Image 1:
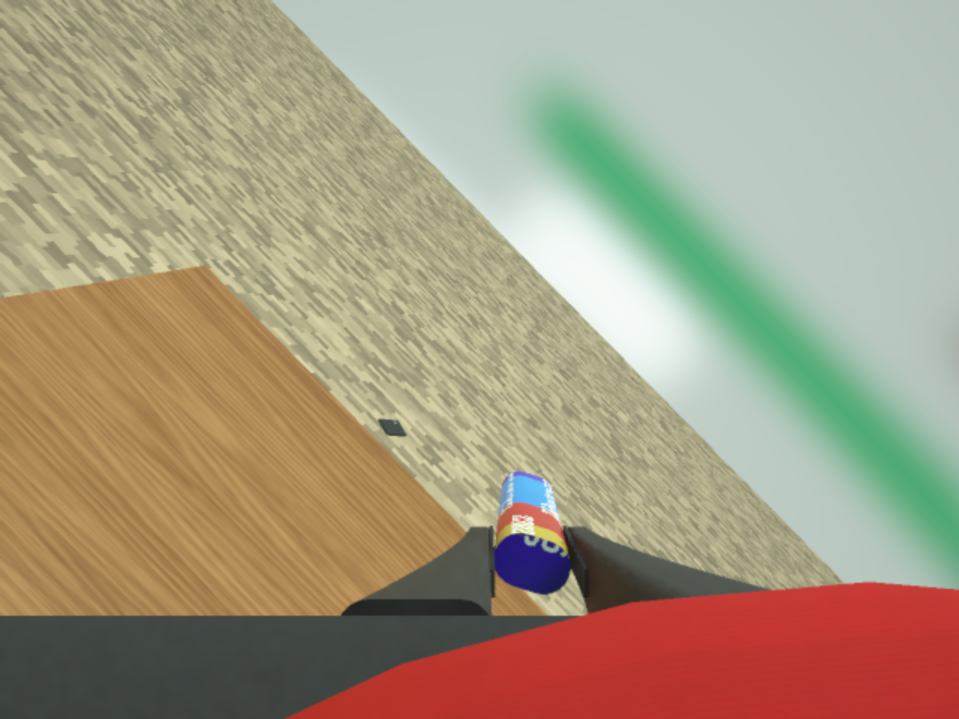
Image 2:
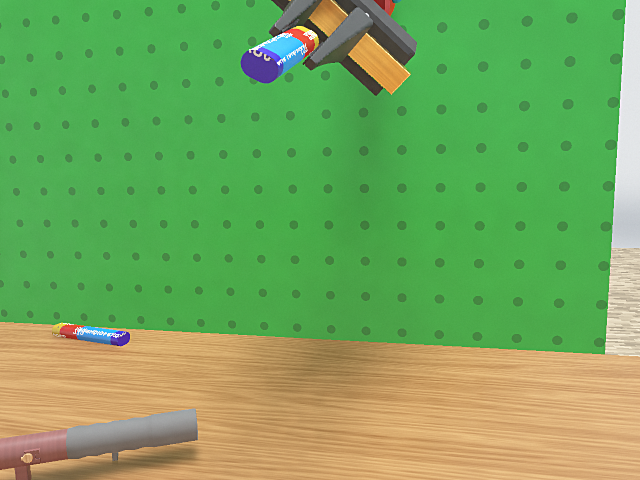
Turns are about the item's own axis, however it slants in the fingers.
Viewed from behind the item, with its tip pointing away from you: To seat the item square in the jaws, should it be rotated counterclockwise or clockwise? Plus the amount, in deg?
17° counterclockwise
